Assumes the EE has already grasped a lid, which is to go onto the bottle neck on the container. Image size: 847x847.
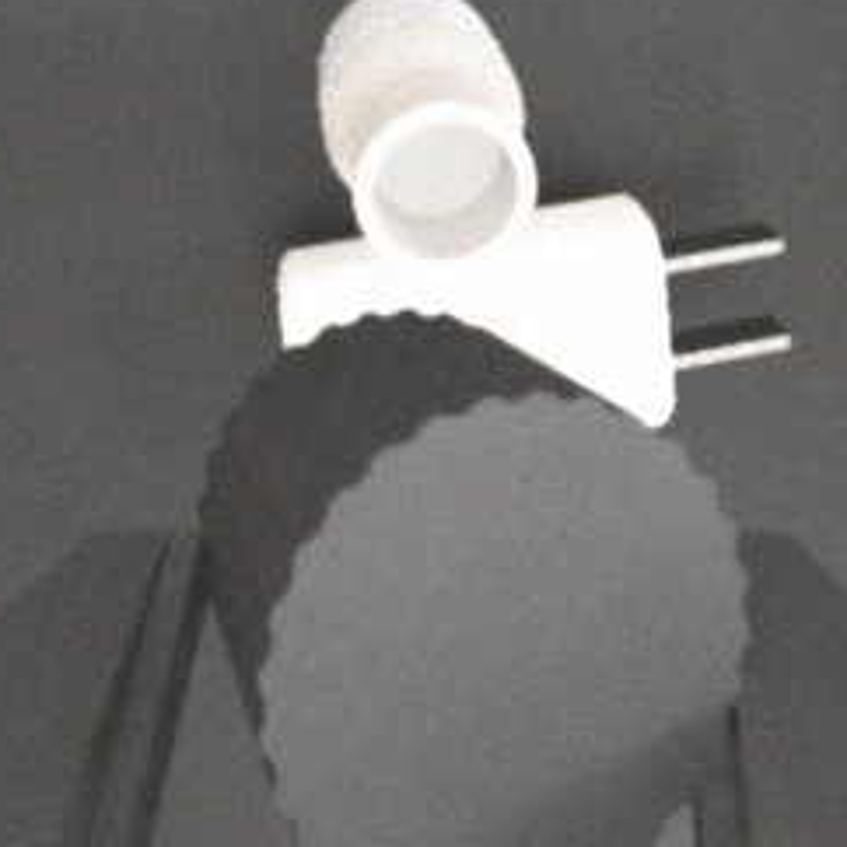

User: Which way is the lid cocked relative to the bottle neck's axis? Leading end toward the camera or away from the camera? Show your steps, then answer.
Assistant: Leading end at (392, 498)
20 mm back along its center line: (503, 633)
If it were straight, that would be at (422, 755)
The difference has a component of 79.3 px toward the camera
At about 18.96 px/mm, that's 79.3 / 18.96 = 4.2 mm
Its rear end leans asin(4.2 / 20) = 12° that way, so its leading end points away from the camera
Answer: away
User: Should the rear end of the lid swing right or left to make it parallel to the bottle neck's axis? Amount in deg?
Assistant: left, 13°
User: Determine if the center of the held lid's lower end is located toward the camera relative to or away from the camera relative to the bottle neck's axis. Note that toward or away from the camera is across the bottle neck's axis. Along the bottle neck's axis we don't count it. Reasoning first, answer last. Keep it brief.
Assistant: Leading end at (392, 498), bottle neck at (446, 192)
Gap along the axis ≈ 38.5 mm
Pushed straight on, it lands at (362, 246)
Its miss has a component of 34.0 px away from the camera
Scale that way ≈ 10.7 px/mm
Offset = 34.0 / 10.7 = 3.2 mm
Answer: away
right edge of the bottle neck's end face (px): (534, 171)
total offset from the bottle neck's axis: 8.7 mm
